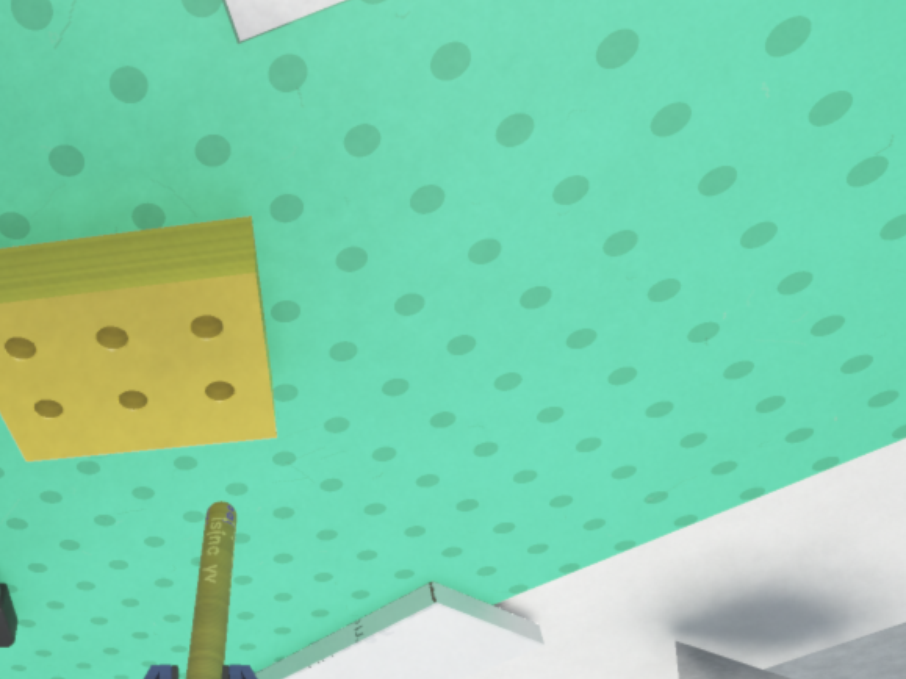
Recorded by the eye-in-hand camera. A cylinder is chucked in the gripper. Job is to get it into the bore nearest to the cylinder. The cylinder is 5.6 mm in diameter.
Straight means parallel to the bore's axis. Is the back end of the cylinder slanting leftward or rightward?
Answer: It slants leftward.

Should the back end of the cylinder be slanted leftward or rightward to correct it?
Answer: It should be slanted rightward.

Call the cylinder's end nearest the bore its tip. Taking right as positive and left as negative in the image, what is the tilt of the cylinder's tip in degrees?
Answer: 5°

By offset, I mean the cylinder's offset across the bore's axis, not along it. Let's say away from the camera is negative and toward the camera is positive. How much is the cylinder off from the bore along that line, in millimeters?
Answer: +1.3 mm

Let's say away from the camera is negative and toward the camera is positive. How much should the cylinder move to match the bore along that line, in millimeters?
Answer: -1.3 mm

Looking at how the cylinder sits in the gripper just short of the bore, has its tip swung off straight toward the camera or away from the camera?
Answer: Its tip has swung 8° away from the camera.

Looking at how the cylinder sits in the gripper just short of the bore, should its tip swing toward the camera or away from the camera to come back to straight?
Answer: Its tip should swing 8° toward the camera.
